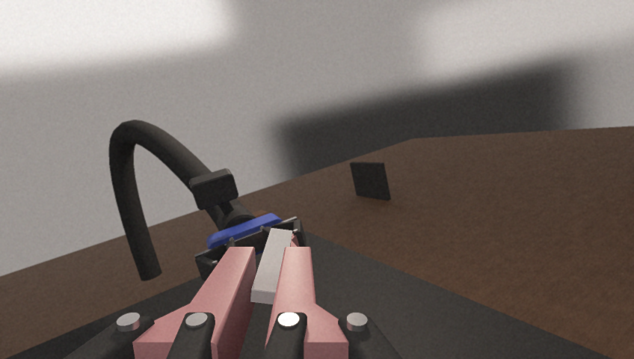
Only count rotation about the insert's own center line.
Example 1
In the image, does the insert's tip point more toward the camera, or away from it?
away
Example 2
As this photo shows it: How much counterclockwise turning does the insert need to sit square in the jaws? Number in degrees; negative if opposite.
8
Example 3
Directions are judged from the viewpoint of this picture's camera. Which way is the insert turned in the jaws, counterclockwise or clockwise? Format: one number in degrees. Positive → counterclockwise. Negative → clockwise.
-8
